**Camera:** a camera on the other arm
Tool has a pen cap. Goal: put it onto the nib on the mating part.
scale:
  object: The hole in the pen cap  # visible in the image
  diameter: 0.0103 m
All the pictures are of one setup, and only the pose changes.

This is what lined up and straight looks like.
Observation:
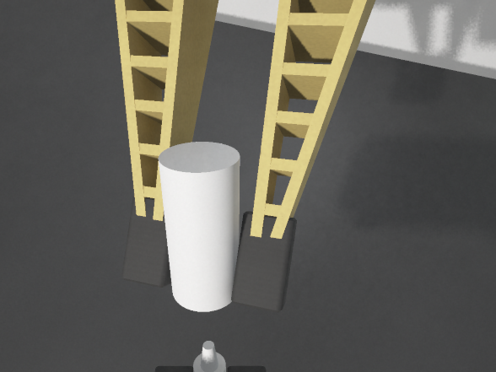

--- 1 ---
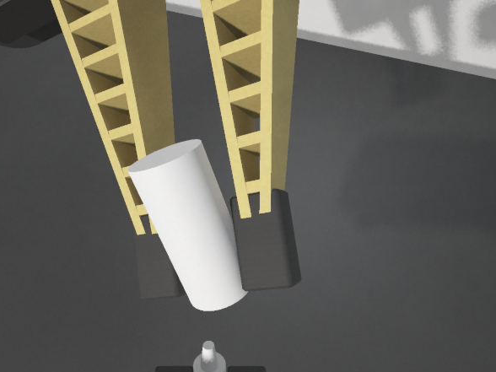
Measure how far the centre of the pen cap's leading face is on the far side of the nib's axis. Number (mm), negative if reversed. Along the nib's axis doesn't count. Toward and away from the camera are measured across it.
-1.6
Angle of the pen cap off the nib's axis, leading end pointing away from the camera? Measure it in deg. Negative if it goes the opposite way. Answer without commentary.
-8
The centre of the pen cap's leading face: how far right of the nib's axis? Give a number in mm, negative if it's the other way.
3.5
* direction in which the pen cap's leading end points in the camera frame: [0.33, 0.87, 0.36]
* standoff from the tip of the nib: 18.9 mm

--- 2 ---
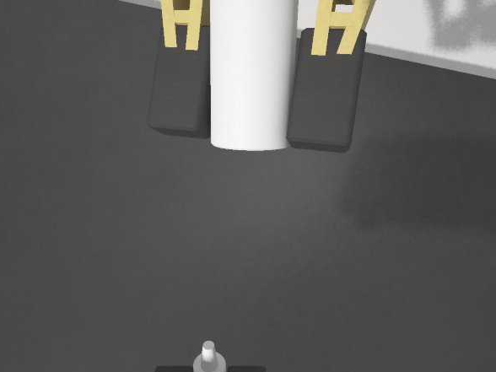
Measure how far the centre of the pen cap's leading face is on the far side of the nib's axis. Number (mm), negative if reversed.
2.1
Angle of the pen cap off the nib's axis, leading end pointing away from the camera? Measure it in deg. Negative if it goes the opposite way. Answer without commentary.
-12
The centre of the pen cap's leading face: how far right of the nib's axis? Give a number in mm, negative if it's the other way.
9.0
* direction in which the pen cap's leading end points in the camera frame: [-0.01, 0.96, 0.29]
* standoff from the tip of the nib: 49.0 mm

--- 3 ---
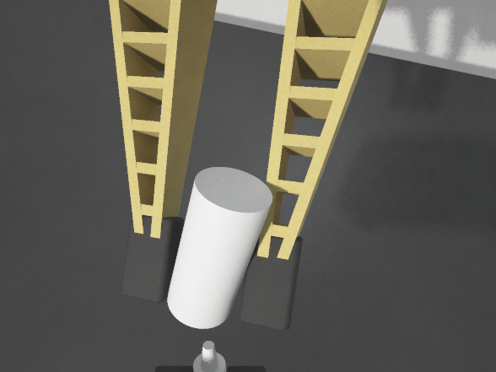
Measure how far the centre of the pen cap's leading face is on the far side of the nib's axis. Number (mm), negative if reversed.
0.2
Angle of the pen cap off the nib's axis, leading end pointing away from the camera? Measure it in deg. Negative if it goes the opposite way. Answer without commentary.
6
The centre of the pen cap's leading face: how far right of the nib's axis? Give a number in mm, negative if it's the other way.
-1.6
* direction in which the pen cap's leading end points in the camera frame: [-0.25, 0.80, 0.54]
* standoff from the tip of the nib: 13.7 mm

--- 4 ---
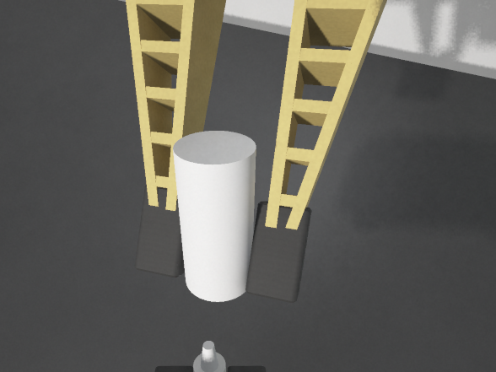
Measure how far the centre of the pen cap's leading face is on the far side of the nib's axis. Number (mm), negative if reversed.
0.8
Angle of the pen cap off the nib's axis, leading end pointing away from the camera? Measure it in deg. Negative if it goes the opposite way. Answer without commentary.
3
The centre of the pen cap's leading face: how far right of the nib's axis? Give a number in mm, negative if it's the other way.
2.9
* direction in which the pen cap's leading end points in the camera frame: [0.00, 0.84, 0.54]
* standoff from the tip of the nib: 19.7 mm

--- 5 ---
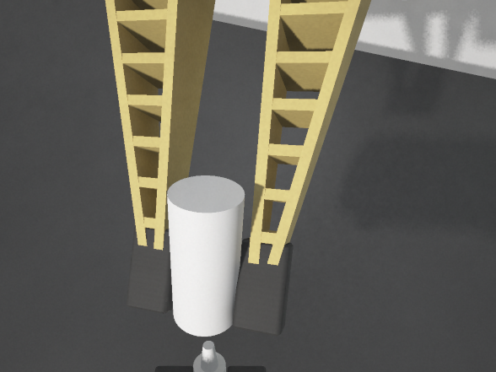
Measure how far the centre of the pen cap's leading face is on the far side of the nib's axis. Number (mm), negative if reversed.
0.1
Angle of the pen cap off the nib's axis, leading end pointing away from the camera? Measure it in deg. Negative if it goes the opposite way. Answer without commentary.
1
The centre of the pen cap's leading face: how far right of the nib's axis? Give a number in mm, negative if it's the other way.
-0.4
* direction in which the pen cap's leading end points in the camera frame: [-0.04, 0.86, 0.50]
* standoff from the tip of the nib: 10.7 mm
